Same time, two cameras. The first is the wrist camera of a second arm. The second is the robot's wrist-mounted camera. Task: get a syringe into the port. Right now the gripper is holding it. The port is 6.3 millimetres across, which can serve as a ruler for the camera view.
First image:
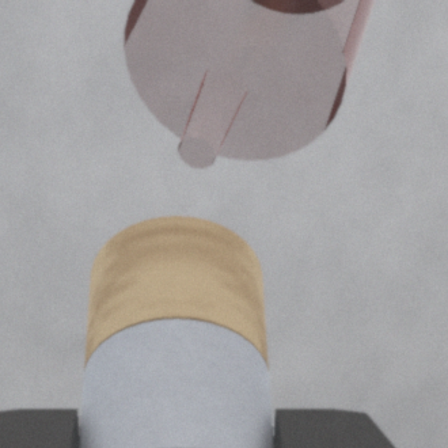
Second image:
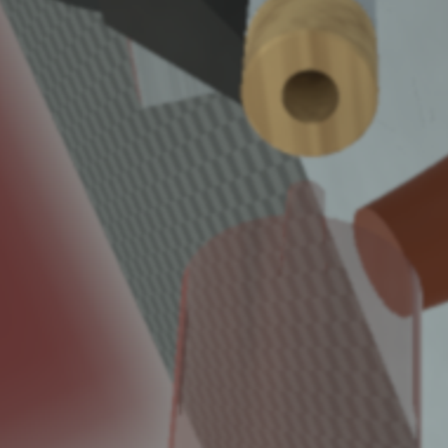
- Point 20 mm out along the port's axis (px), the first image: (176, 134)
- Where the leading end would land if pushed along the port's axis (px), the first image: (198, 276)

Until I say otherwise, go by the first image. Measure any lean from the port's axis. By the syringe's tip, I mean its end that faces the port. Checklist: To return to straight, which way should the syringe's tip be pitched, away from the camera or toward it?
The tip should be pitched 2° toward the camera.

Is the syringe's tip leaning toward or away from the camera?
It's leaning away from the camera.
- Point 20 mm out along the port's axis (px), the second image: (307, 192)
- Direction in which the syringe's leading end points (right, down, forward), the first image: [-0.28, 0.81, -0.51]
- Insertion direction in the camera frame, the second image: [-0.01, -0.71, 0.71]
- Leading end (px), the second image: (306, 192)
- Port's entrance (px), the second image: (310, 96)
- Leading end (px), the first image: (196, 153)
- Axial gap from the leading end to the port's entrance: 16.7 mm
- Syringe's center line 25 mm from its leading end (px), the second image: (298, 391)
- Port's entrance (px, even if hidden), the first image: (176, 280)

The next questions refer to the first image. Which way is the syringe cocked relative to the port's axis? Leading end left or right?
Left

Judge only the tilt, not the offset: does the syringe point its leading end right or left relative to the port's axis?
Left
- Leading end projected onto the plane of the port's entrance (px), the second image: (308, 113)

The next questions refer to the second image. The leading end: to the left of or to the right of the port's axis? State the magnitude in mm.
Left, 0.2 mm
